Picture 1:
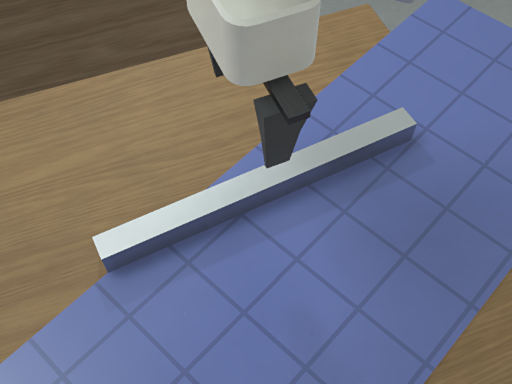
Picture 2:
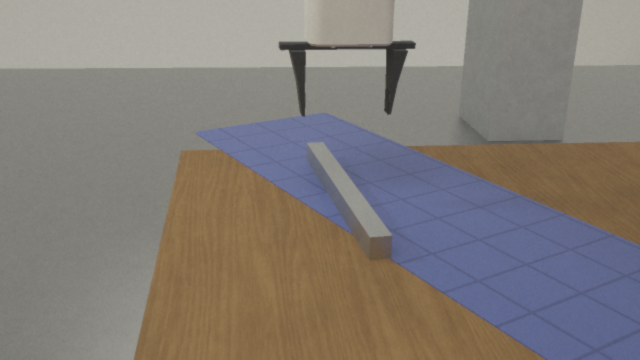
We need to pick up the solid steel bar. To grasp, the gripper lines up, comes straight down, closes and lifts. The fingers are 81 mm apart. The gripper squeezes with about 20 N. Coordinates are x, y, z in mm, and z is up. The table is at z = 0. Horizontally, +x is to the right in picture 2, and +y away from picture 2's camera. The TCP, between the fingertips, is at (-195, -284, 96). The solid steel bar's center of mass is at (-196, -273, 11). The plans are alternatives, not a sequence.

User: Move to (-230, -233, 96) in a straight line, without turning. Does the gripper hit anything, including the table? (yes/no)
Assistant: no

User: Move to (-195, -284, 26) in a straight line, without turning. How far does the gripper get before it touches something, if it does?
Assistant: All the way

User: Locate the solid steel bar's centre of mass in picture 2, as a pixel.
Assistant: (342, 191)
